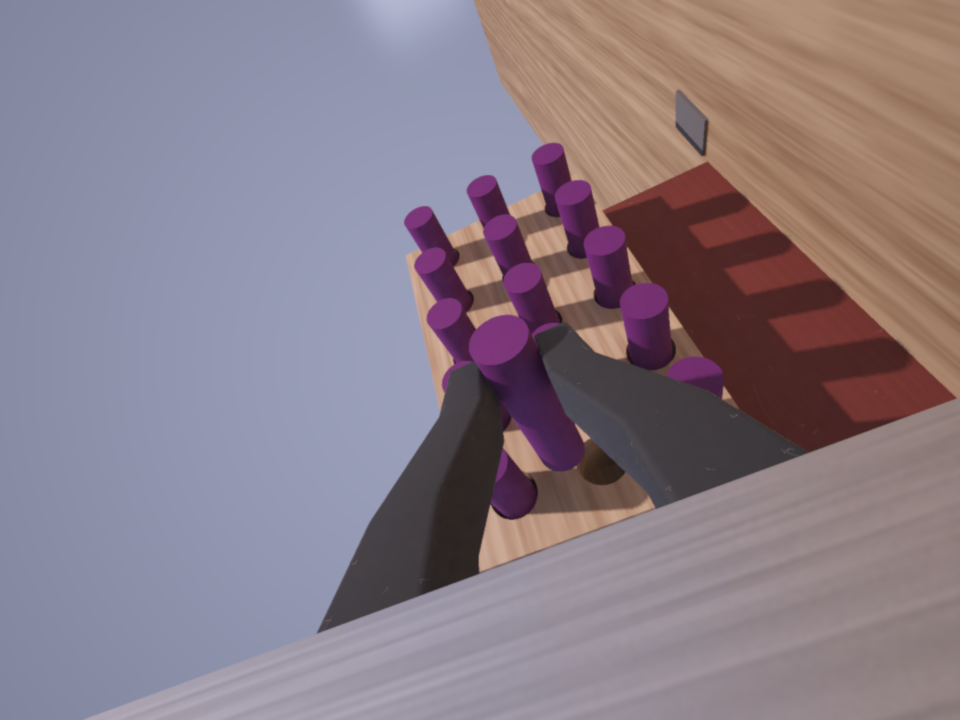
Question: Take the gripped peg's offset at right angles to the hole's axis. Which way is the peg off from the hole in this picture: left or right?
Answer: left
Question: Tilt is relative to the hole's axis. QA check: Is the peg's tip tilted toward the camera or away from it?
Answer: The tip is tilted 4° toward the camera.
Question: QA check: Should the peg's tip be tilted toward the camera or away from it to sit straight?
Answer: The tip should be tilted 4° away from the camera.
